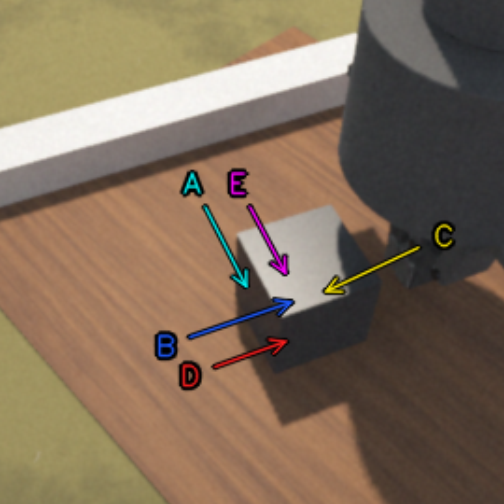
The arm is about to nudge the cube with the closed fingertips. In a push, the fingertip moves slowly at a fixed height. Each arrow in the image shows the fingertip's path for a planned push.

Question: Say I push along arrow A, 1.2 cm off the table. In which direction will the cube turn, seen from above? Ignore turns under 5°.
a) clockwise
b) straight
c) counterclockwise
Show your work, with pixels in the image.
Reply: The push goes from (205, 206) to (246, 286).
In the image, it goes mostly down.
The center of mass is at (303, 288). Projected to the push's height, it's at (301, 299).
The push's line passes left of the center of mass.
Pushing down, left of the center of mass, turns it counterclockwise.
Answer: c
